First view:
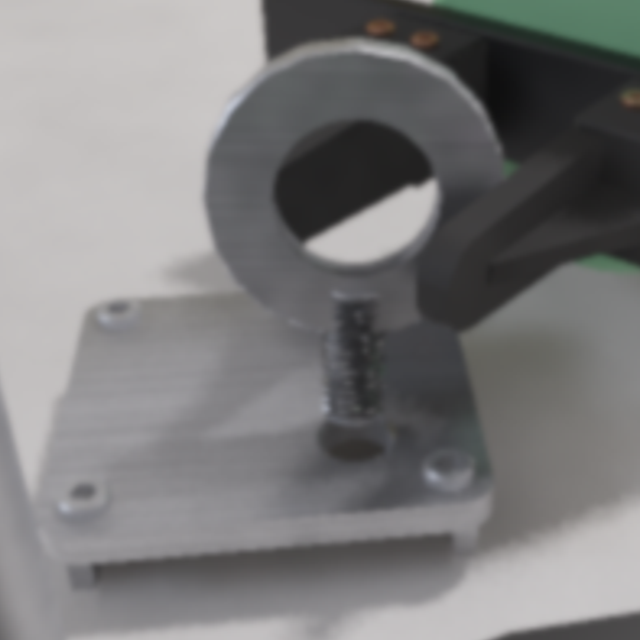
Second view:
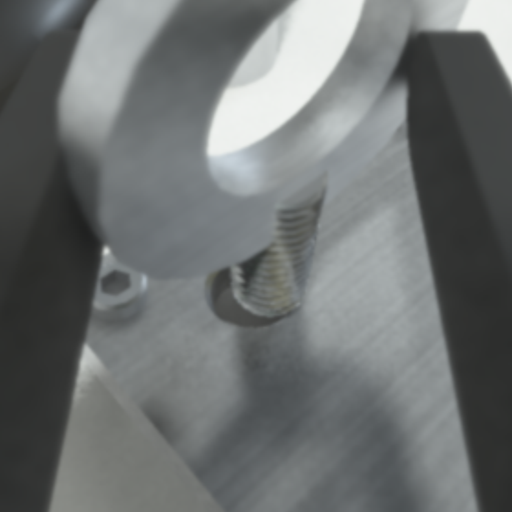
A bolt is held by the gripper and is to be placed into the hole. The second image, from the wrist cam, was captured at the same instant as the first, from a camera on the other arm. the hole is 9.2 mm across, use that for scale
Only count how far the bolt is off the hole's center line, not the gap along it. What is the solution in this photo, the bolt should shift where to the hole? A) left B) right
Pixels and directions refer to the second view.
A
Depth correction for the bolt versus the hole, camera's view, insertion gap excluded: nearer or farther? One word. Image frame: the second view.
farther
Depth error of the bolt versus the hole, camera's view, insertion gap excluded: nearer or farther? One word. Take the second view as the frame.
nearer
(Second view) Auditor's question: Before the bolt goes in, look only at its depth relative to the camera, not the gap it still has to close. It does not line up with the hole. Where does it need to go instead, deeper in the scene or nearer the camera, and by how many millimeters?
Deeper in the scene, 1.4 mm
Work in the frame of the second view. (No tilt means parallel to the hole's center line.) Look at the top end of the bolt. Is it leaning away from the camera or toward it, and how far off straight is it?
Toward the camera, 9 degrees
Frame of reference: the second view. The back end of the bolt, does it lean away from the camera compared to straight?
No
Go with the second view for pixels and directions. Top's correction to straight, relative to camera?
9° away from the camera.
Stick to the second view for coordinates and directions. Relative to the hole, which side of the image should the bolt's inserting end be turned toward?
Right
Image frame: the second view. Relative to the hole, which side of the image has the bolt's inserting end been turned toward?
Left
